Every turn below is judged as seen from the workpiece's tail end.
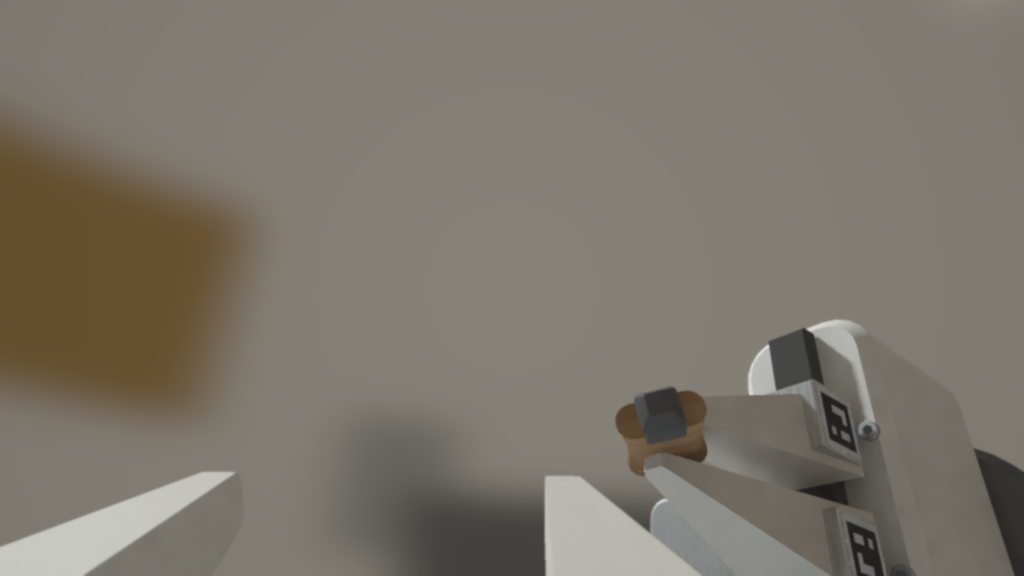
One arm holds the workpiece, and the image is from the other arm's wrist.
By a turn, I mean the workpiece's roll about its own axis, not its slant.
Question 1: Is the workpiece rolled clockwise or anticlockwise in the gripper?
clockwise
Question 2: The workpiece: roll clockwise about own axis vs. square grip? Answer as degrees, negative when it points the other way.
+13
